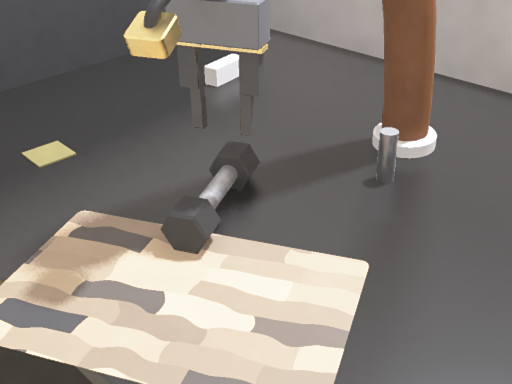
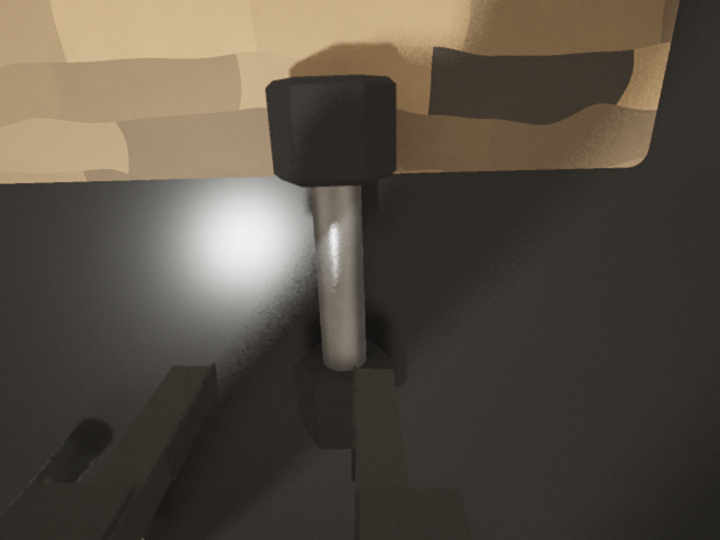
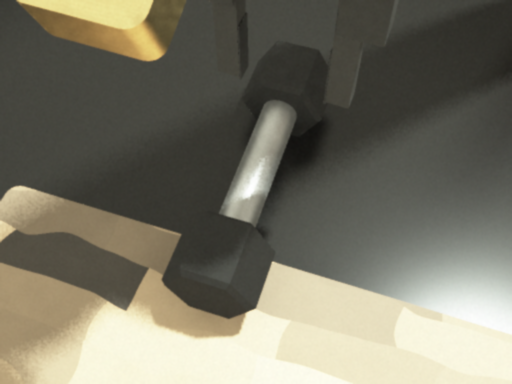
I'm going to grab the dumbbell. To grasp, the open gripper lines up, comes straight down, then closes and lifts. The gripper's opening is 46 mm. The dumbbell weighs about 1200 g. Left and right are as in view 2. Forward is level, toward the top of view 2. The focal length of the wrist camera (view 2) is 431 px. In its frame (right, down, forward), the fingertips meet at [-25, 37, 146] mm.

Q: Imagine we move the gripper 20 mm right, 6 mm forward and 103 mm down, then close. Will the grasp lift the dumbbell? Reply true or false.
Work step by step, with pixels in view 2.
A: Open fingertips: [308, 258] and [391, 260]
Their height above the table: 6 mm
Way in: clear.
The fingers overlap it by 31 mm from their tips.
Width at the pads: 23 mm
Once gripped, the pads press on it head-on.
Weight: about 1200 g
Center of mass: [340, 275], 2 mm horizontally from the middle of where it's gripped
The pads can hold that.
Answer: true
